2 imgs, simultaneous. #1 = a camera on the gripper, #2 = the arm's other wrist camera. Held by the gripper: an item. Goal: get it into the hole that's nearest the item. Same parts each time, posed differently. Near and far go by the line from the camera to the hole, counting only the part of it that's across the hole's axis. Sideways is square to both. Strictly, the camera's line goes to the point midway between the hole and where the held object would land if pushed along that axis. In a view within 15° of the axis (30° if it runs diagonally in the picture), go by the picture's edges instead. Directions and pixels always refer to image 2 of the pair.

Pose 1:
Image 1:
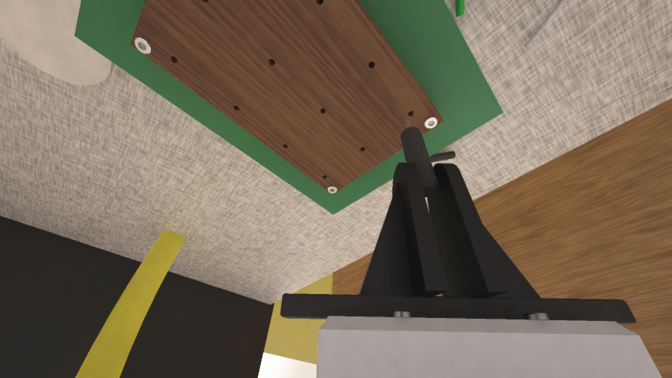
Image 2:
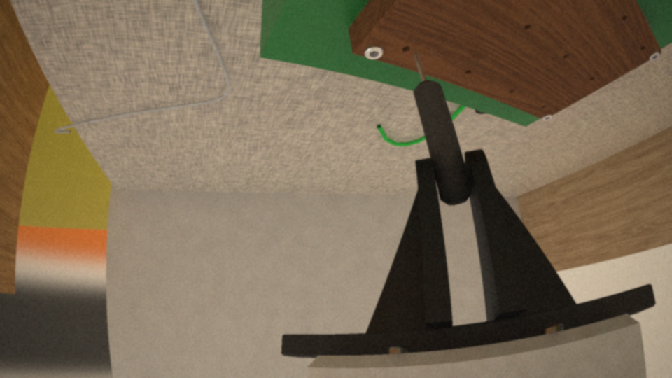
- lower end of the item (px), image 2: [414, 49]
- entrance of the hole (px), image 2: [406, 49]

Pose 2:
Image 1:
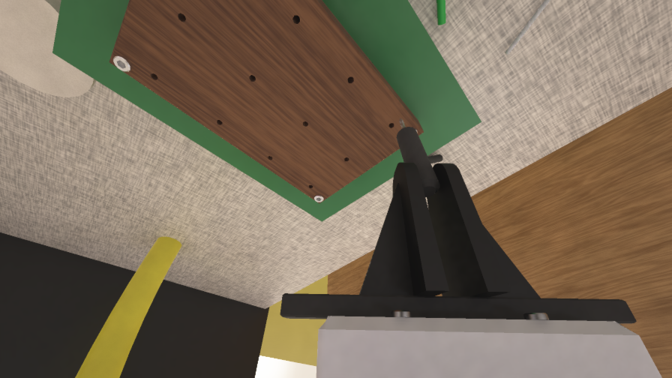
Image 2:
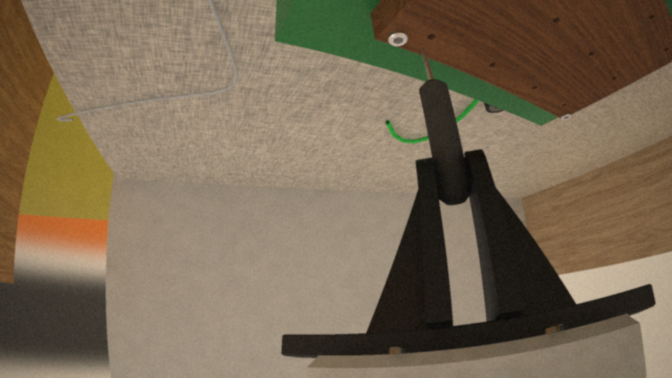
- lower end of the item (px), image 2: [422, 47]
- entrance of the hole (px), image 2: [431, 37]

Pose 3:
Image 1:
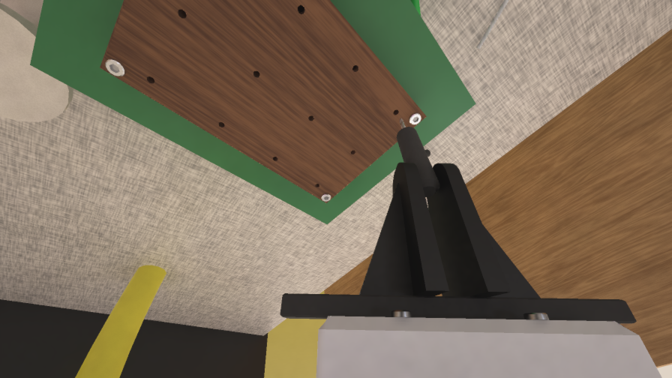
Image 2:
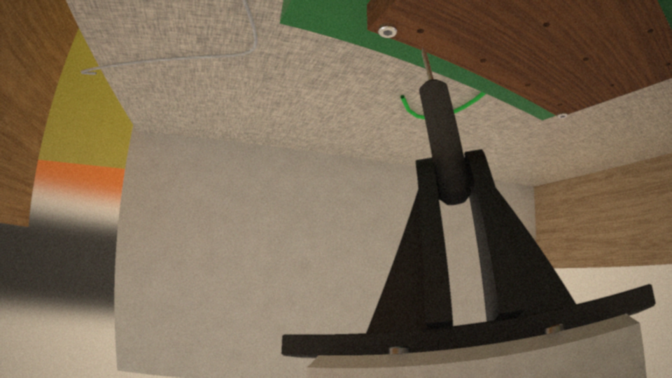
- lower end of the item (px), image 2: [422, 47]
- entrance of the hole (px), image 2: [420, 31]

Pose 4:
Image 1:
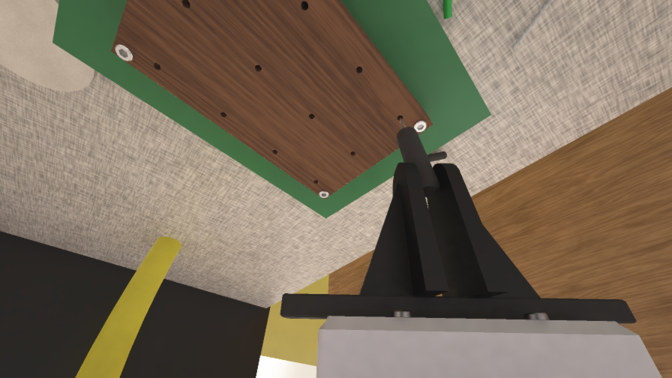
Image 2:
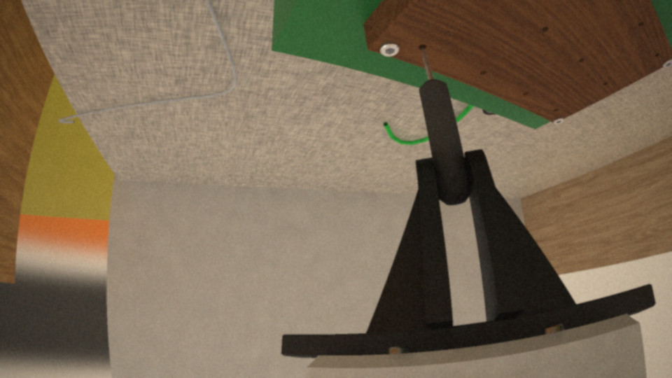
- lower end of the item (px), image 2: [422, 47]
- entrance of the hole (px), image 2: [422, 47]
